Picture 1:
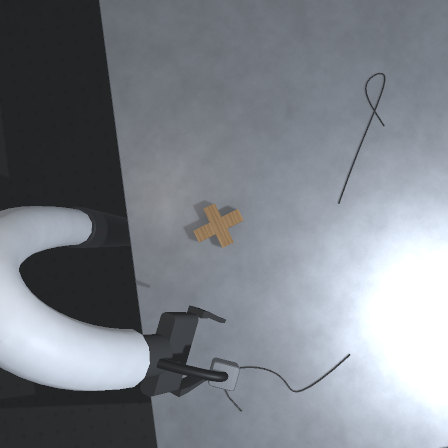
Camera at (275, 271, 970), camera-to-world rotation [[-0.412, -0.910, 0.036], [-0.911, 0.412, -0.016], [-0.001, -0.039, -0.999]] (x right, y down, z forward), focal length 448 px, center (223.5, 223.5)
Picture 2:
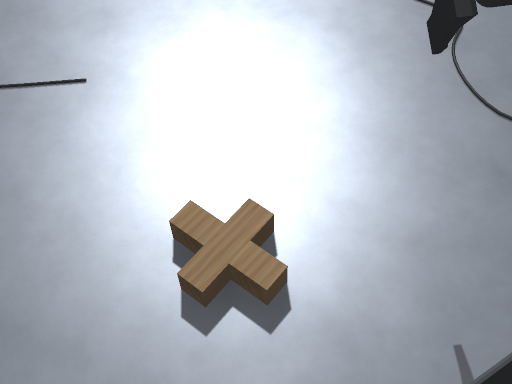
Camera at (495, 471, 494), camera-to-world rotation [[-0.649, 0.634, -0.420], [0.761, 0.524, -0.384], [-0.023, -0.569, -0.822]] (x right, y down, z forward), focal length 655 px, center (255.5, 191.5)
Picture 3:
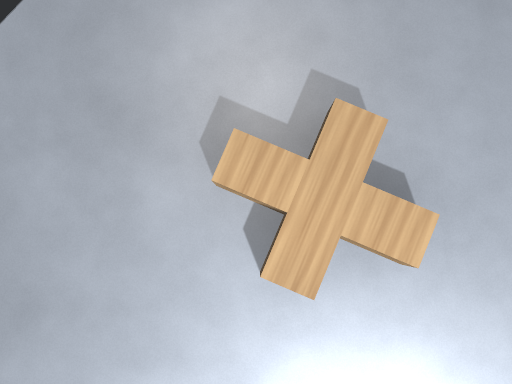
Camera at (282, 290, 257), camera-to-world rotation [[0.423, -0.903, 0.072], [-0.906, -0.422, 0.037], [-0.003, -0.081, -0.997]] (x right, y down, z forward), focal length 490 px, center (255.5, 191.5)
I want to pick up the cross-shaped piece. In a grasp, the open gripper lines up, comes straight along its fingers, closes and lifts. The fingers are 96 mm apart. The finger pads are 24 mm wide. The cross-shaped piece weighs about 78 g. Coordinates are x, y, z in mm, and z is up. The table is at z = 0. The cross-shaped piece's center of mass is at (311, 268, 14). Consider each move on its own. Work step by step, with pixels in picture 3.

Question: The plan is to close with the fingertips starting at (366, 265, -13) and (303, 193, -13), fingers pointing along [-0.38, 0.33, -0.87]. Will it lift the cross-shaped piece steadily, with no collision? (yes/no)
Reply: Open fingertips: (360, 116) and (434, 274)
Their height above the table: -13 mm
Way in: a finger hits the table at (399, 92).
Answer: no

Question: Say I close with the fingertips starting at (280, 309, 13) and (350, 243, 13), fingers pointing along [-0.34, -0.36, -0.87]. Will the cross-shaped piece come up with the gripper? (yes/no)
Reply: Open fingertips: (220, 219) and (397, 149)
Their height above the table: 13 mm
Way in: clear.
The fingers overlap it by 24 mm from their tips.
Width at the pads: 87 mm
Once gripped, the pads press on it about 10° from head-on.
Weight: about 78 g
Center of mass: (321, 199)
The pads can hold that.
Answer: yes
